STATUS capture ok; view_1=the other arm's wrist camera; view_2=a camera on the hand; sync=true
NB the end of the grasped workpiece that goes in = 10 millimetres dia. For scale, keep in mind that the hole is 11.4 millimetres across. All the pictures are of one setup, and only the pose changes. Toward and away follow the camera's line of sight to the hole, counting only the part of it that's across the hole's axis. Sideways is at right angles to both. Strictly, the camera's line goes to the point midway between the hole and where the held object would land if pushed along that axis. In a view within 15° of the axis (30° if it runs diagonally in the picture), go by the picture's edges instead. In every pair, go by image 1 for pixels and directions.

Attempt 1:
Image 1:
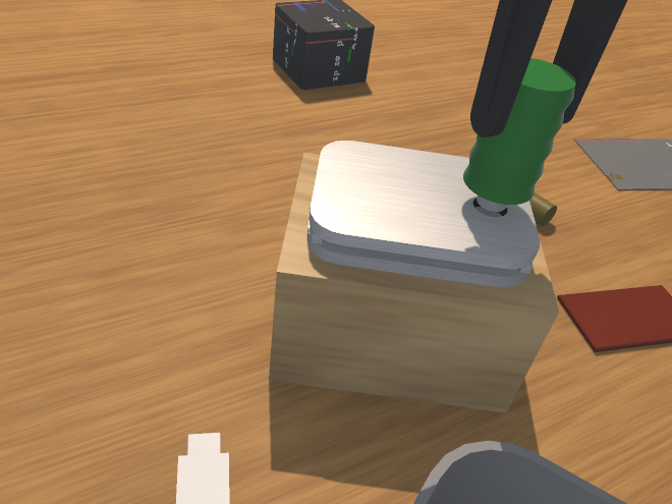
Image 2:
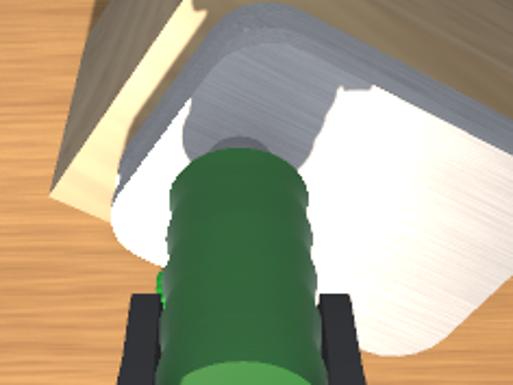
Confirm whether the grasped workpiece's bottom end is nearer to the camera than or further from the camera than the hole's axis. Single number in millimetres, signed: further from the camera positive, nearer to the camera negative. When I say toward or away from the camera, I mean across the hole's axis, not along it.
0
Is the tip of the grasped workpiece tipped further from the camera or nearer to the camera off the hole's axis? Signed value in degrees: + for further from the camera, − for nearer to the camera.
0

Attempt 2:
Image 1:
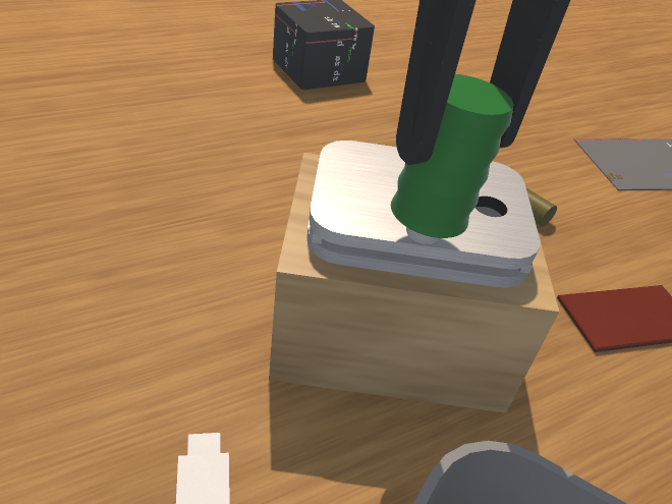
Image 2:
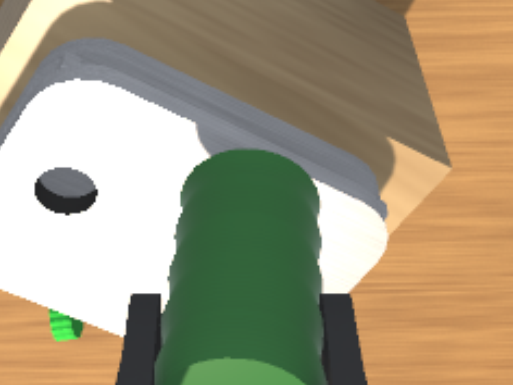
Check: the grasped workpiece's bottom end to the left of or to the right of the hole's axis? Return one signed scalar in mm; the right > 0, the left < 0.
-17
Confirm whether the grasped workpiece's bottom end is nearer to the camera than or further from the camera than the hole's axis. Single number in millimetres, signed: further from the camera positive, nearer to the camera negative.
-29
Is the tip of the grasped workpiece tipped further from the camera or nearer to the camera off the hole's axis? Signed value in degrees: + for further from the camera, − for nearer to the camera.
-2

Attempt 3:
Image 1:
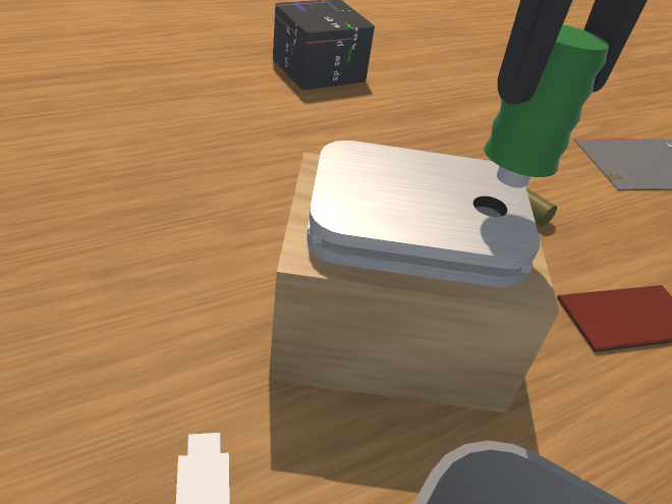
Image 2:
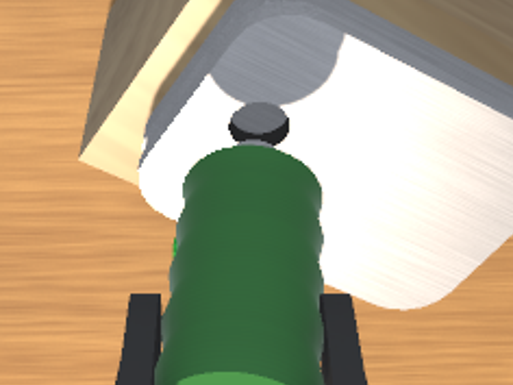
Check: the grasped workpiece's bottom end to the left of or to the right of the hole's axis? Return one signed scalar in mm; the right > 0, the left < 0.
+3
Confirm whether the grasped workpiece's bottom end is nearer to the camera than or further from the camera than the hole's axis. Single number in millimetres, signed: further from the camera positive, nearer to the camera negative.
-1
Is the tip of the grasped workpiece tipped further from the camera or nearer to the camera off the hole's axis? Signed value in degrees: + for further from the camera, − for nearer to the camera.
-5

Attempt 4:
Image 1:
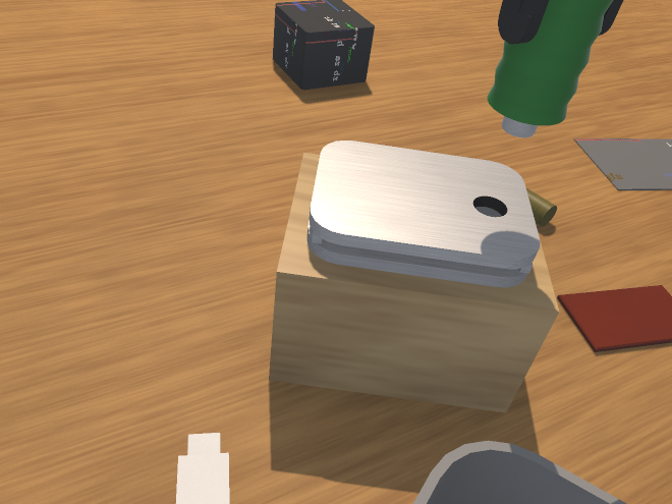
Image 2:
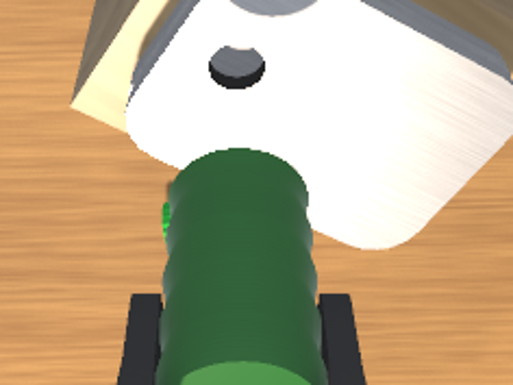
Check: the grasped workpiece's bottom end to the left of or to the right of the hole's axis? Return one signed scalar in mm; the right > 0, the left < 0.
0
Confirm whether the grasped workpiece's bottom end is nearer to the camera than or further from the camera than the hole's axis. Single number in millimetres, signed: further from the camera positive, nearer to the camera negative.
0
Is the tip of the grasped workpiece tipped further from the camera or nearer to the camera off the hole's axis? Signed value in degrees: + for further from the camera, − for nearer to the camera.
0

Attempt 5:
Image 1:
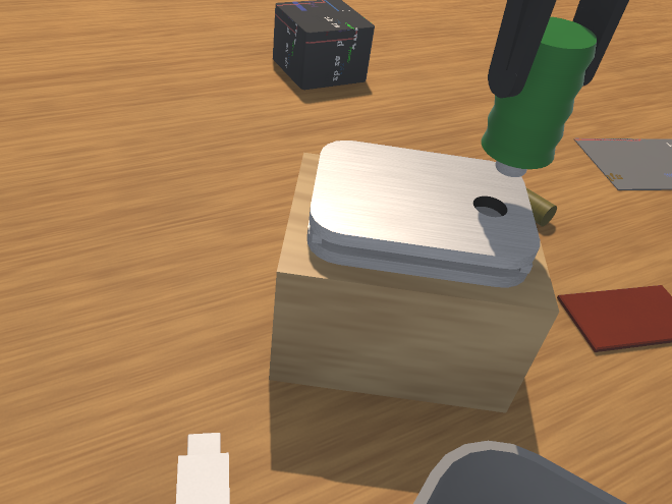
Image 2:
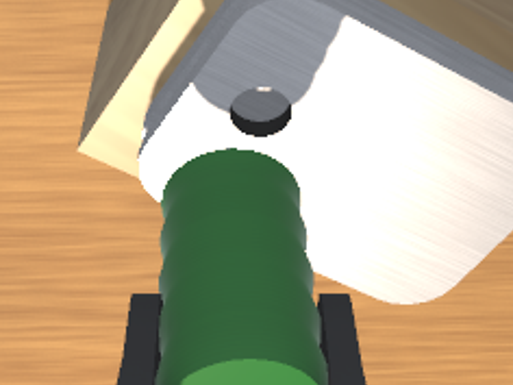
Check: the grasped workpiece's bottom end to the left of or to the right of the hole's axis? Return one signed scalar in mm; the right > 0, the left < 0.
+2
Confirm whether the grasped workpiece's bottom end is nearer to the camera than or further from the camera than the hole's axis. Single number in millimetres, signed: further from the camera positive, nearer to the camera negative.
+6
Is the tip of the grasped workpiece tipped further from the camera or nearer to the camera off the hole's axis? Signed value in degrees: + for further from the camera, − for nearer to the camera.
+2

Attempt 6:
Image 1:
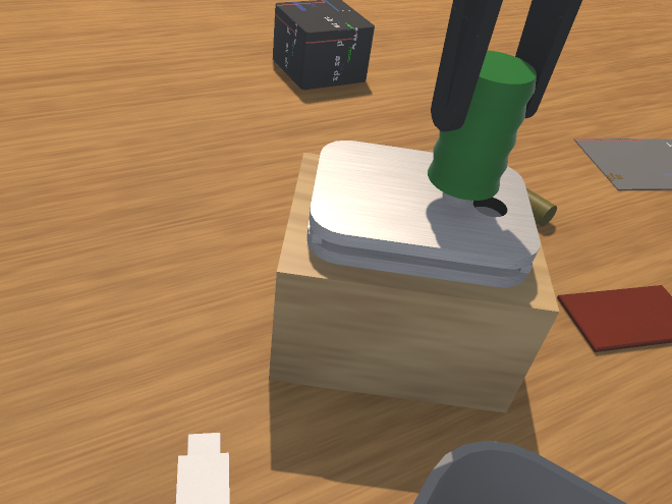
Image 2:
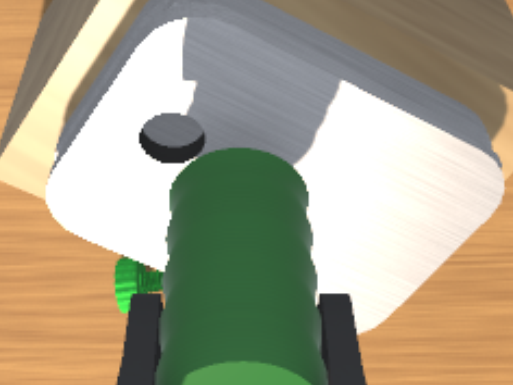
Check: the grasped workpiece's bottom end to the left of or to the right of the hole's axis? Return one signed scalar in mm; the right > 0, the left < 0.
-11
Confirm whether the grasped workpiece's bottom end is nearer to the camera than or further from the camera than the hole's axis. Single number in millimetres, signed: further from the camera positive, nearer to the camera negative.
-5
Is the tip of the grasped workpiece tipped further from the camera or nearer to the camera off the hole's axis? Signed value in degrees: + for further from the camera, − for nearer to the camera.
0
